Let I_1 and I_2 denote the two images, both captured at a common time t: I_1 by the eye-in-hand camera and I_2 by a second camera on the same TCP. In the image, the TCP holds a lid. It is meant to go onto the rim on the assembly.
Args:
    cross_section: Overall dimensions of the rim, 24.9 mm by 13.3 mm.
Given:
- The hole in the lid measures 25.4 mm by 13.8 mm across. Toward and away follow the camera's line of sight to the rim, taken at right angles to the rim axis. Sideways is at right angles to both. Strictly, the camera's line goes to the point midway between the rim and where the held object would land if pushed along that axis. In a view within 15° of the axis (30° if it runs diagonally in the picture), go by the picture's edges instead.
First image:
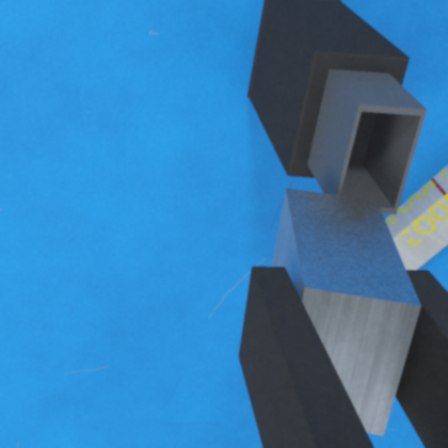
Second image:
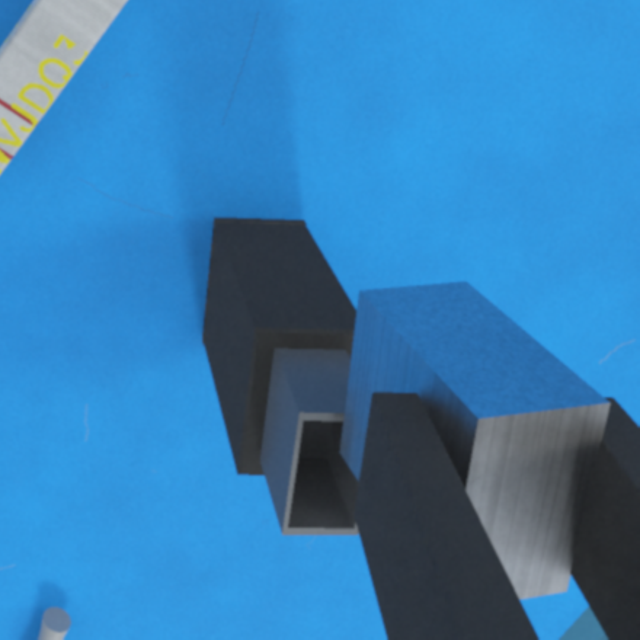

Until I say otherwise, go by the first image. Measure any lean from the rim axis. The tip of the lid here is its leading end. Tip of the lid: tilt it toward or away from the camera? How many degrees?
Toward, 4.9°
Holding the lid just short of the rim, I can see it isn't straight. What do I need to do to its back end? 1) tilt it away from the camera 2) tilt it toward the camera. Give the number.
1
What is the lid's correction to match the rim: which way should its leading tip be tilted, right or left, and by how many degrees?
Left, 7.1 degrees
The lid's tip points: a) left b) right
b
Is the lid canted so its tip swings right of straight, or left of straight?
Right
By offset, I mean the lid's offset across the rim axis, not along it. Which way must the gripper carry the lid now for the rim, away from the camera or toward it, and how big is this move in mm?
Toward the camera, 13 mm.
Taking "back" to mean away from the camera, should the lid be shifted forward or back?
forward
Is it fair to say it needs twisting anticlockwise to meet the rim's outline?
No
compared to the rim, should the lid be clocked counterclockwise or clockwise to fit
clockwise
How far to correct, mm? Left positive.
-20 mm
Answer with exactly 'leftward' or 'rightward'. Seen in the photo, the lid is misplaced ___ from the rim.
leftward
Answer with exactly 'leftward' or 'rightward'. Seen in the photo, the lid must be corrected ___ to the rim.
rightward
